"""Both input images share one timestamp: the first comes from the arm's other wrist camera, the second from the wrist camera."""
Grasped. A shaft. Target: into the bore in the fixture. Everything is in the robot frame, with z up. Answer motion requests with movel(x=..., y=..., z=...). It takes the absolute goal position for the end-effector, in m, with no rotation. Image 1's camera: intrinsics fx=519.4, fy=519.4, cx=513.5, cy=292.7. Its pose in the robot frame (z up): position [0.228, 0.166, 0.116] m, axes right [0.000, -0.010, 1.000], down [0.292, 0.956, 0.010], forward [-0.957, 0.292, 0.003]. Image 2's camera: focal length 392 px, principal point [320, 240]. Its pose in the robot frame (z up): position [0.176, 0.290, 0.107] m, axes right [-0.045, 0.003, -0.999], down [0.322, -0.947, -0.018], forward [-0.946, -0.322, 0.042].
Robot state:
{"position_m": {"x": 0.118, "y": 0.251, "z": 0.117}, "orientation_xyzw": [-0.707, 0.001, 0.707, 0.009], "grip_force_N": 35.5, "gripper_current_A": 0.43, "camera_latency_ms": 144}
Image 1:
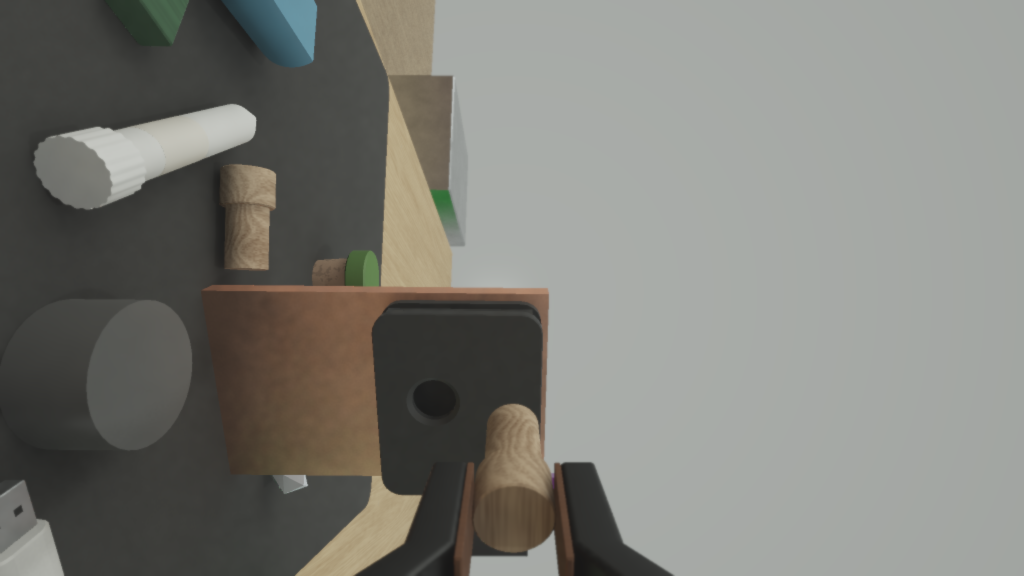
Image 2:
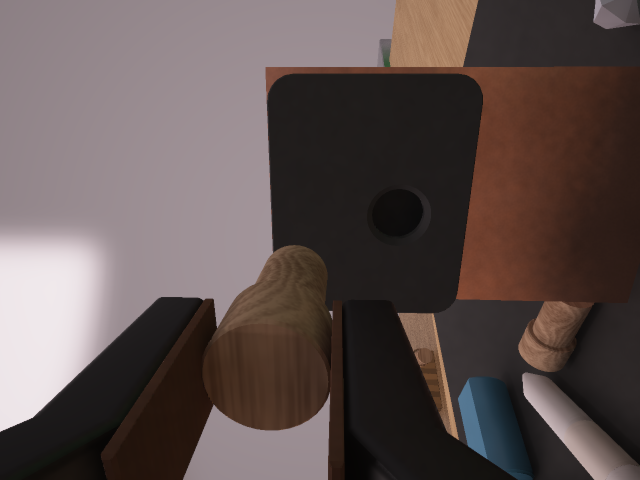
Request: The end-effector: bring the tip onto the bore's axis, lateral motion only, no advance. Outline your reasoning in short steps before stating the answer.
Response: Now at {"x": 0.118, "y": 0.251, "z": 0.117}
Move by {"x": 0.000, "y": 0.007, "z": -0.029}
x: 0.118 + 0.000 = 0.118
y: 0.251 + 0.007 = 0.258
z: 0.117 - 0.029 = 0.088
So: movel(x=0.118, y=0.258, z=0.088)
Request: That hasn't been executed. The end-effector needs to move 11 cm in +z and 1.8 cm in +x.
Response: movel(x=0.136, y=0.251, z=0.227)
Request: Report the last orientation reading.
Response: [-0.707, 0.001, 0.707, 0.009]
